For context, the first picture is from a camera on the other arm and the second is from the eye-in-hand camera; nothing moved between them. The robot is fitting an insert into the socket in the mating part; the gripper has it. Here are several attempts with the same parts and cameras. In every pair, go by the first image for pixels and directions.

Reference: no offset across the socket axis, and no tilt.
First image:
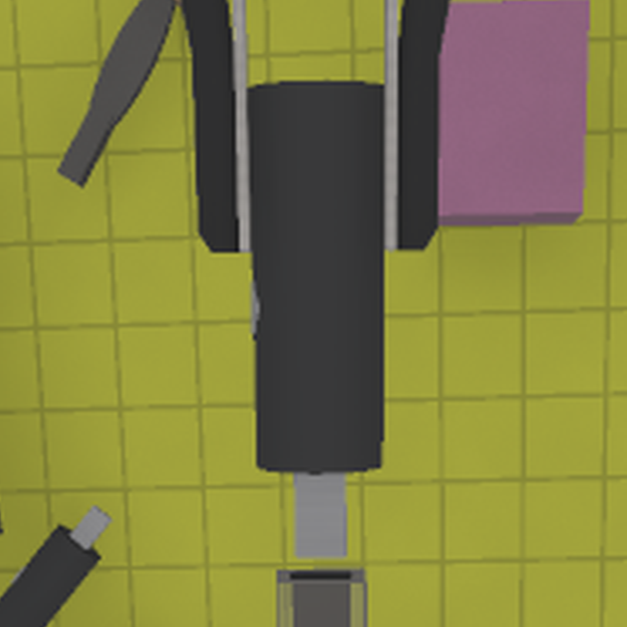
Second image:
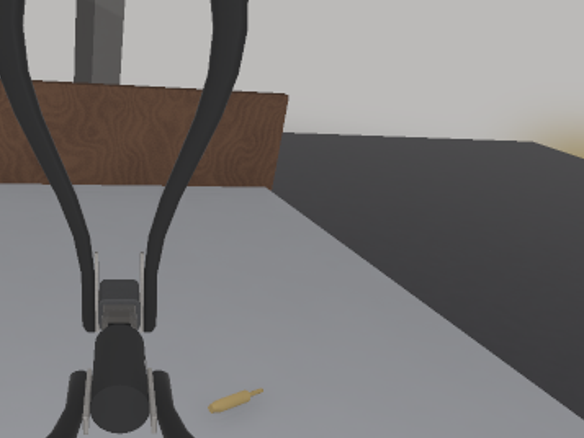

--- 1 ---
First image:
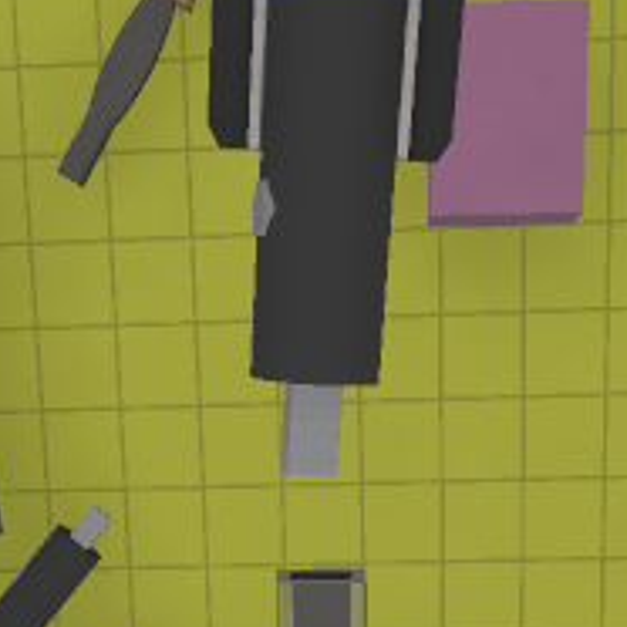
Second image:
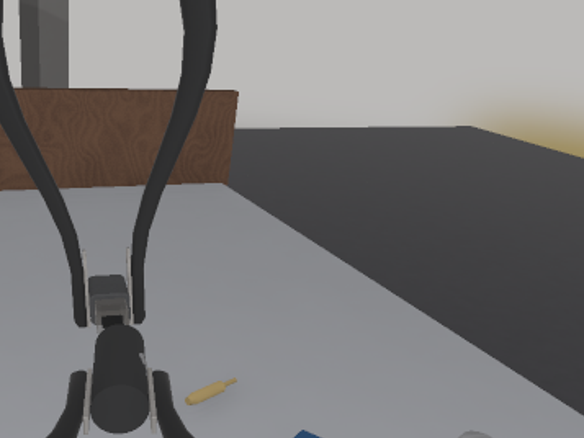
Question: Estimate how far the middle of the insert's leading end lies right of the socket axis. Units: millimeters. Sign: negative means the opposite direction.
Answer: -1.2
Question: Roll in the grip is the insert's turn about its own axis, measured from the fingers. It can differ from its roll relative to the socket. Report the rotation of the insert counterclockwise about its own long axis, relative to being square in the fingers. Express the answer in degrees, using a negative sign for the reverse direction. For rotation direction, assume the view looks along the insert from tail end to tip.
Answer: 18
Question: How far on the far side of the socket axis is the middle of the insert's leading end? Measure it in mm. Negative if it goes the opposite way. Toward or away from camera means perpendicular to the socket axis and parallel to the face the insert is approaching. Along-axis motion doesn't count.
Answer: -1.1
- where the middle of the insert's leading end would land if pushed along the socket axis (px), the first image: (309, 578)

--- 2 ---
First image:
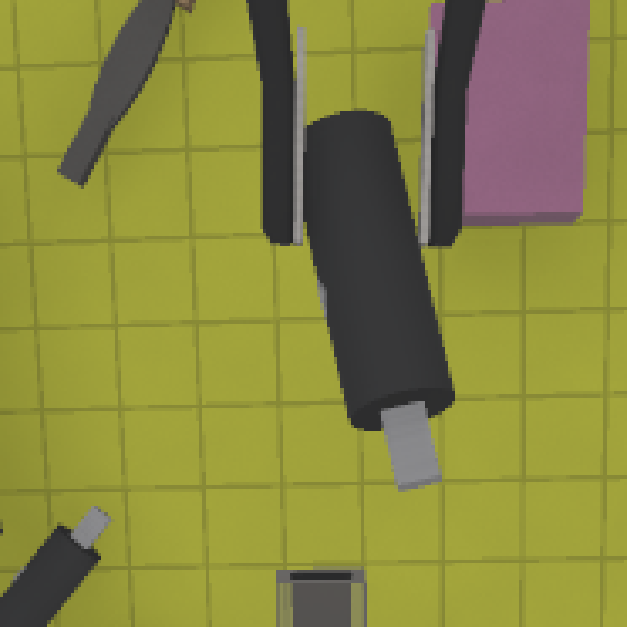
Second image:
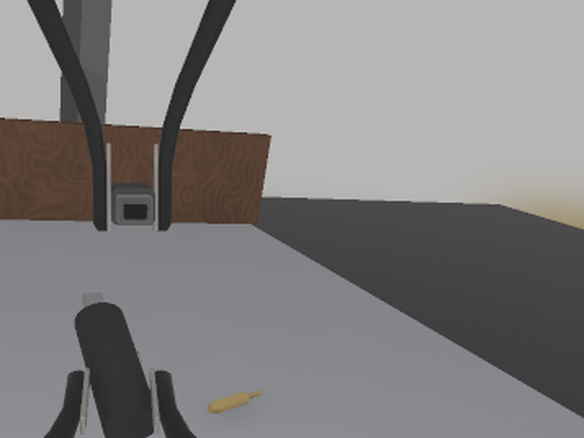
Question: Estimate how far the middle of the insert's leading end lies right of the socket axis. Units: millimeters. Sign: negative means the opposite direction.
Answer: 11.3
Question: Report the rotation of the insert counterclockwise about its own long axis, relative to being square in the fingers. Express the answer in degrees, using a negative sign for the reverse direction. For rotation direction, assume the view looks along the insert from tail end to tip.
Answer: -8
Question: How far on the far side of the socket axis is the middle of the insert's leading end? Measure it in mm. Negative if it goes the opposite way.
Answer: 22.4
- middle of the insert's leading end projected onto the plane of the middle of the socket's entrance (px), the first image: (418, 536)

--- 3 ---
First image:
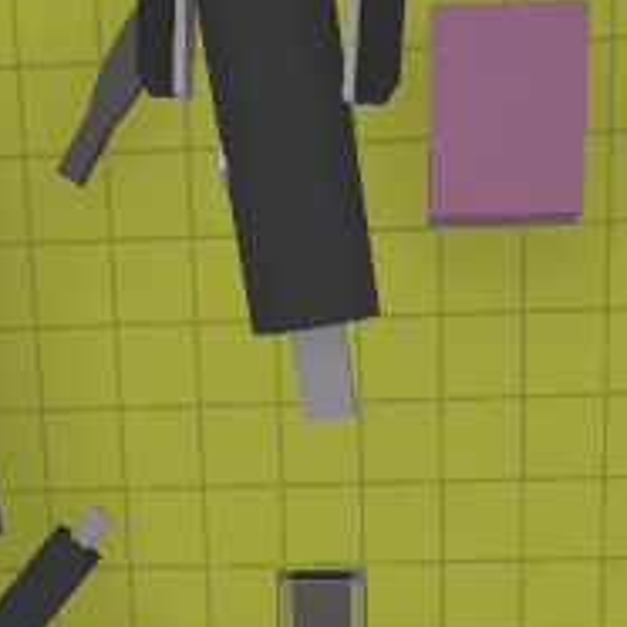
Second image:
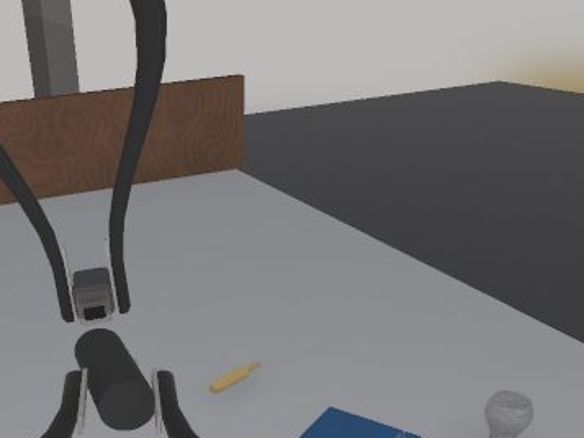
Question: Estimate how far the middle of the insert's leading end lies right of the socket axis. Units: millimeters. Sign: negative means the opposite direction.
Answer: 1.2
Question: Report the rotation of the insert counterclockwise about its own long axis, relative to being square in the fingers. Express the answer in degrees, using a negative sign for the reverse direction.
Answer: 0
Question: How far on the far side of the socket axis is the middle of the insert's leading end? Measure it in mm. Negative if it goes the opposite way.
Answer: 1.4
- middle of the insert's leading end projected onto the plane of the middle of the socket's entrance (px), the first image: (332, 573)

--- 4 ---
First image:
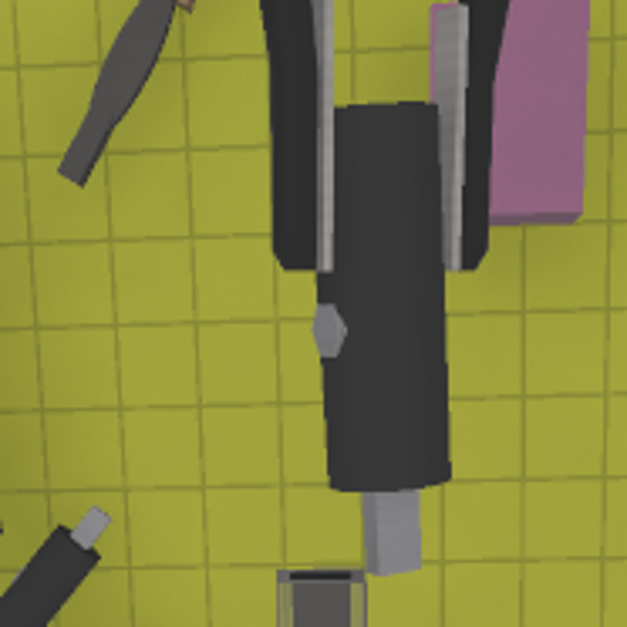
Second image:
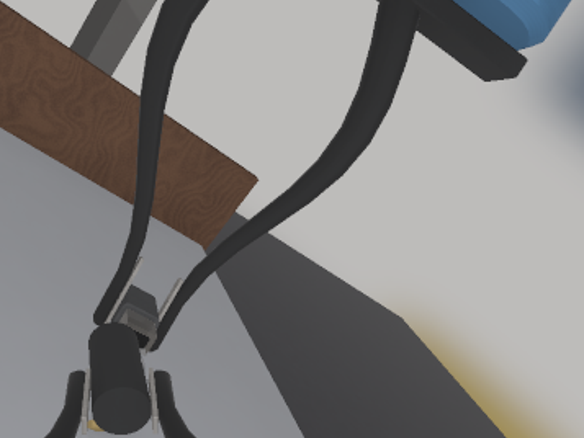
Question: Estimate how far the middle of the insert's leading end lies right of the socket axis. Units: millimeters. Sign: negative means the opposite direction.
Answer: 8.0
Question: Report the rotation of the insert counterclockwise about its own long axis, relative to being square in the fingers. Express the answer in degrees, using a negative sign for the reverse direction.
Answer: 0
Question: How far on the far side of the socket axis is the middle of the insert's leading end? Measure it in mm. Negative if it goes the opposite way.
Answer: 0.9
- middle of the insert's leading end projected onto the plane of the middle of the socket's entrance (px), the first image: (394, 573)
